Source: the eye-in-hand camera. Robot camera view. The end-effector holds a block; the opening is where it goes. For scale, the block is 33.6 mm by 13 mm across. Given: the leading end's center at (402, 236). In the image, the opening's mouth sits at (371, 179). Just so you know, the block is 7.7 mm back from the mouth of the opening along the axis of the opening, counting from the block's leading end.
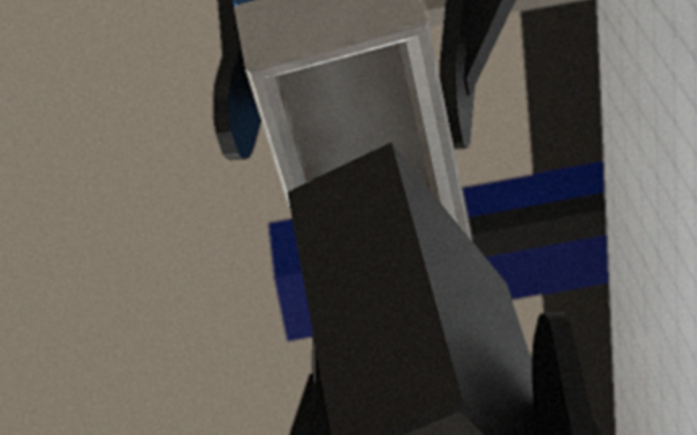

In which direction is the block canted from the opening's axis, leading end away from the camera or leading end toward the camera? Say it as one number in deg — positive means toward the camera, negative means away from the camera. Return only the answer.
8.2
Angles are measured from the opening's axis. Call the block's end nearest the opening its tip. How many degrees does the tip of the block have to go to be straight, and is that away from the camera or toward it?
8.2°, away from the camera
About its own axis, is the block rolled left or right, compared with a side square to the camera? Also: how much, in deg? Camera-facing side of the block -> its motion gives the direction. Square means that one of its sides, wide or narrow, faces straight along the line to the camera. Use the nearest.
left, 16.6°
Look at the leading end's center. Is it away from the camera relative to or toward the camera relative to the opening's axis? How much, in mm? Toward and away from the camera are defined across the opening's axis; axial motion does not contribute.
away, 2.8 mm
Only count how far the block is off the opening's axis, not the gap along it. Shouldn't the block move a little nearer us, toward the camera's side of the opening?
Yes
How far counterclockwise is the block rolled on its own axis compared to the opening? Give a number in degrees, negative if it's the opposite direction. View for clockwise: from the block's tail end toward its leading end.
17.4
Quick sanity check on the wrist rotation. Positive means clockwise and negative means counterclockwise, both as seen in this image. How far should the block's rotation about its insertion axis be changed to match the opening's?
17.4°
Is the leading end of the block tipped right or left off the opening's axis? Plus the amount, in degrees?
right, 1.8°
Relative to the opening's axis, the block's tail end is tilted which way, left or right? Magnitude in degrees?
left, 1.8°
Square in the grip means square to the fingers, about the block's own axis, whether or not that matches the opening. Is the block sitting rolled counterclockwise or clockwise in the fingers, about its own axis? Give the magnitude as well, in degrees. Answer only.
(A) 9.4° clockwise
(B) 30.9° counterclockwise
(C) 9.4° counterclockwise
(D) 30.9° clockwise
B
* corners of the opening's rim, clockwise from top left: (276, 83), (408, 47), (455, 263), (338, 294)
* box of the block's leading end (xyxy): [294, 143, 498, 315]
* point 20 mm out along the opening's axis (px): (408, 303)
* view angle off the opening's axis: 43.6°
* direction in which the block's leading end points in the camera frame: [-0.16, -0.64, 0.75]
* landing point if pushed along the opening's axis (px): (388, 191)
